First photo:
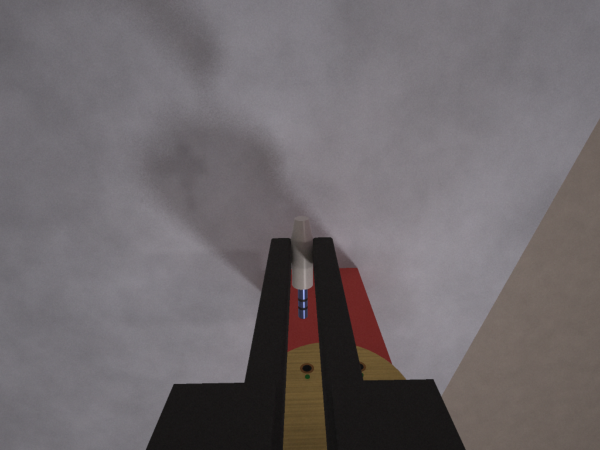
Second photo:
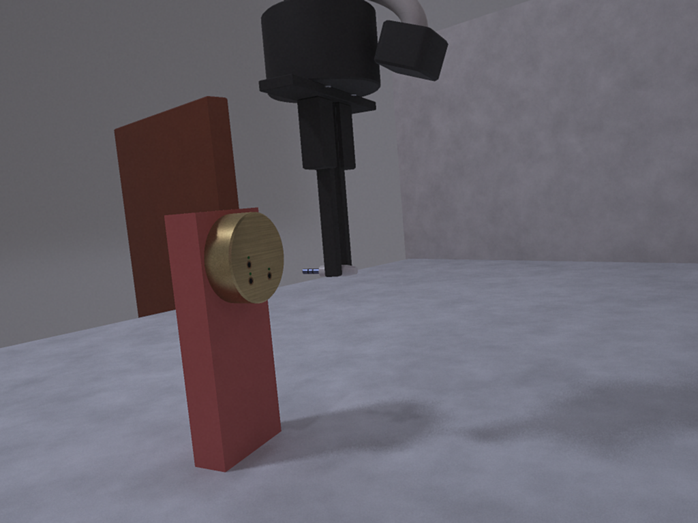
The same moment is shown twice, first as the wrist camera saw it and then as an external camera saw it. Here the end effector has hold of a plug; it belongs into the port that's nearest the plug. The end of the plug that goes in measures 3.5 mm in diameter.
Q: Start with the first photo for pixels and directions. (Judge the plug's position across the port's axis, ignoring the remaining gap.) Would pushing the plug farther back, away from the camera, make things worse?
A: No

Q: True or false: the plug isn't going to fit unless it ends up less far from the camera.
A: False

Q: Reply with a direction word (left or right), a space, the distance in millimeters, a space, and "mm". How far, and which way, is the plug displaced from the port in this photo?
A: left 1.3 mm
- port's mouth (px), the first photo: (307, 368)
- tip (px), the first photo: (303, 317)
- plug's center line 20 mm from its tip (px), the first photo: (302, 269)
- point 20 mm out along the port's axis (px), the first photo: (306, 327)
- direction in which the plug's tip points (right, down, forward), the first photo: [0.01, 0.94, 0.35]
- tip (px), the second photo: (303, 271)
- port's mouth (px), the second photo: (269, 275)
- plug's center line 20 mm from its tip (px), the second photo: (329, 271)
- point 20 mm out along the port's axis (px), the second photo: (294, 275)
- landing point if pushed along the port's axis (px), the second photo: (270, 272)
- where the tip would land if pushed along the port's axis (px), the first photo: (303, 372)
